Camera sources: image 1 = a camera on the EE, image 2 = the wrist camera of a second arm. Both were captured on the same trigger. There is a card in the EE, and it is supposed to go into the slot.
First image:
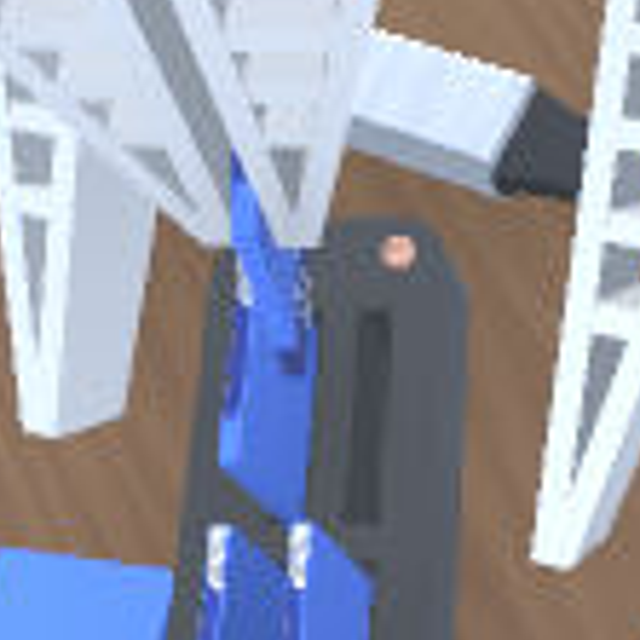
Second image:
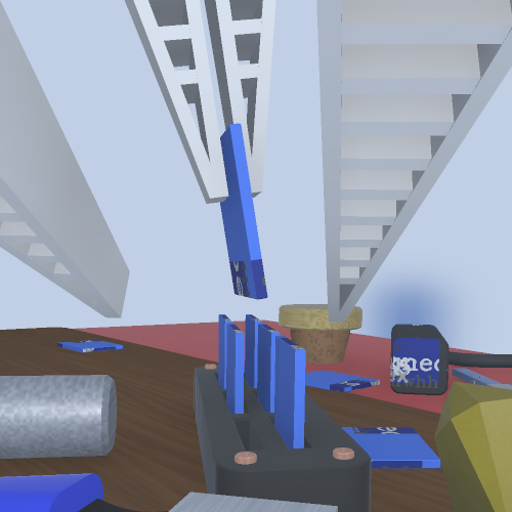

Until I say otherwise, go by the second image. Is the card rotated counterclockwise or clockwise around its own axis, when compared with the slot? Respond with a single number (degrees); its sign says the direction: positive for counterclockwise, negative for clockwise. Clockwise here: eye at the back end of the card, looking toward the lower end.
4

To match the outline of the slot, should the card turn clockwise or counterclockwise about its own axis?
Clockwise

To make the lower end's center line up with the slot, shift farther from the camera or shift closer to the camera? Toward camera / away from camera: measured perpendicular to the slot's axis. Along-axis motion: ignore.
Farther

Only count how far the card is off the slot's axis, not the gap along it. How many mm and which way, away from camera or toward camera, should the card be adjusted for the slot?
4.9 mm away from the camera.

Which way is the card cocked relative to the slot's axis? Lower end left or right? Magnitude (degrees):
10 degrees right

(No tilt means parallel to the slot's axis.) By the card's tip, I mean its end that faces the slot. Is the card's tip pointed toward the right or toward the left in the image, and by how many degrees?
Toward the right, 10°

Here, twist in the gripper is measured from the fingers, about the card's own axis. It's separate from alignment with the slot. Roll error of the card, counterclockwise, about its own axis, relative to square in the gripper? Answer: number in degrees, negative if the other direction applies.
4
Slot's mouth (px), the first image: (366, 412)
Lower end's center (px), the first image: (297, 266)
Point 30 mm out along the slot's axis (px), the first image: (285, 308)
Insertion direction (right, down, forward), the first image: [0.21, 0.45, 0.87]
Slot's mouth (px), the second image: (248, 432)
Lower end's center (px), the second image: (249, 296)
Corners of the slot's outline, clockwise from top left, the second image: (233, 418), (249, 417), (265, 448), (246, 449)
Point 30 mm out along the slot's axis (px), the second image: (249, 291)
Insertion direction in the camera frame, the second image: [-0.02, 1.00, 0.07]
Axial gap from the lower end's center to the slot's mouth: 29.2 mm
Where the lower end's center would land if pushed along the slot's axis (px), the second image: (248, 438)
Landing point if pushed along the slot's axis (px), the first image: (374, 372)
